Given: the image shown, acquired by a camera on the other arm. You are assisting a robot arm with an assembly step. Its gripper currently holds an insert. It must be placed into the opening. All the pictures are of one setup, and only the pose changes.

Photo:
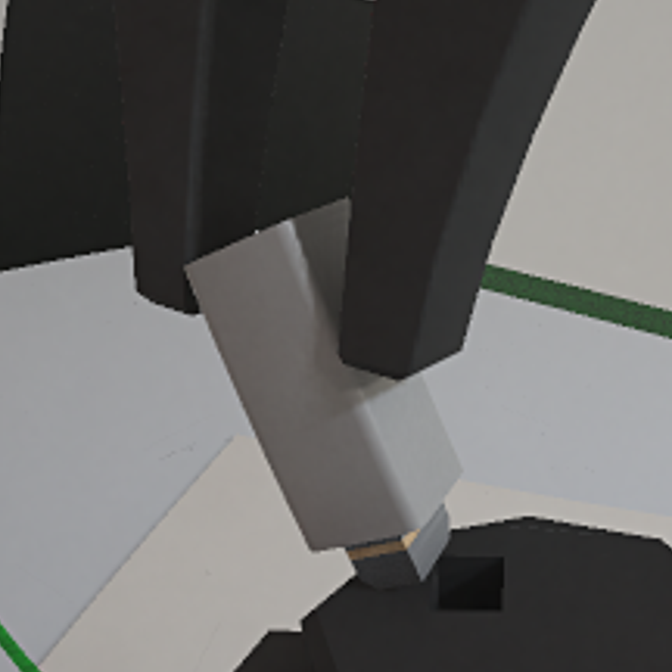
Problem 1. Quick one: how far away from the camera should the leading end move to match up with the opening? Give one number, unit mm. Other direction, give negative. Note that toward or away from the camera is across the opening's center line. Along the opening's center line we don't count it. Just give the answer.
-1.7

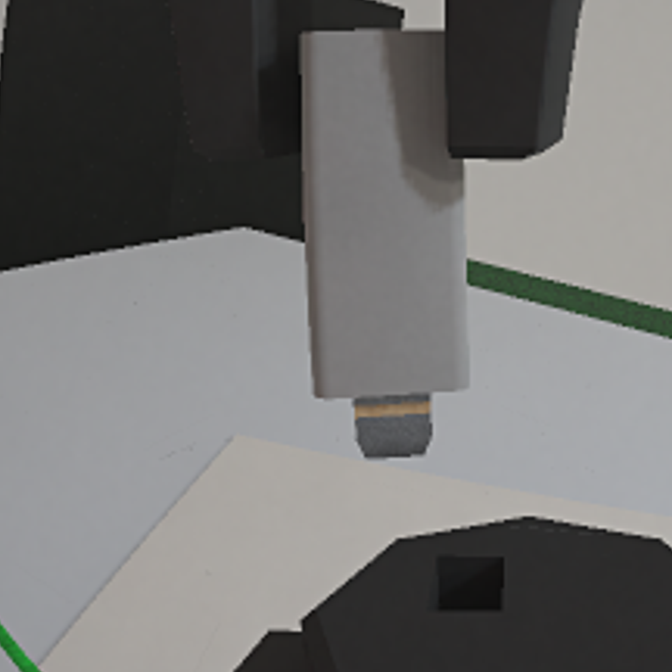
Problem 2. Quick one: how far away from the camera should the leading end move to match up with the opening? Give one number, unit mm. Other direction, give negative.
0.8

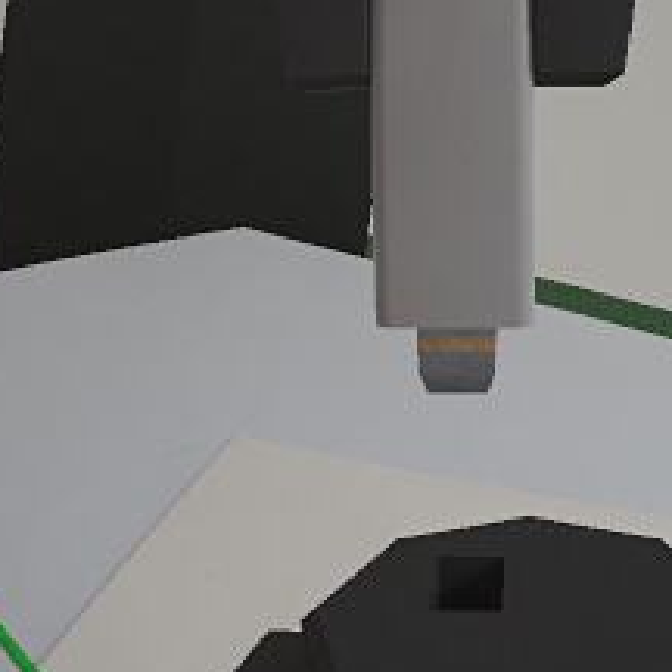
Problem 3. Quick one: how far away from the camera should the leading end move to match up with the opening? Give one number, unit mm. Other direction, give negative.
0.0
